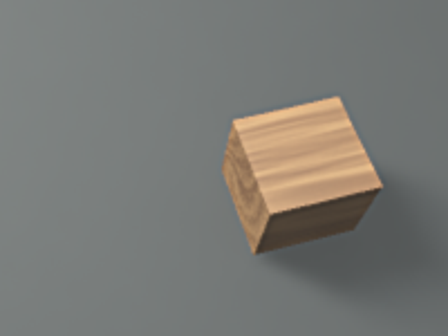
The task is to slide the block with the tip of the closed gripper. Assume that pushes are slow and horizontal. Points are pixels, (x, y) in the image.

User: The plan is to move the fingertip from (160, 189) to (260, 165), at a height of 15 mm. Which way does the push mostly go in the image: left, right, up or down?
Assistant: right

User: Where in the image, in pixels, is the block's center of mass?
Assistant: (295, 177)

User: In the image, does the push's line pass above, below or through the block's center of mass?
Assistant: Above it

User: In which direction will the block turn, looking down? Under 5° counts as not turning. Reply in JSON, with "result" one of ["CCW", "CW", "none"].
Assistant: {"result": "CW"}
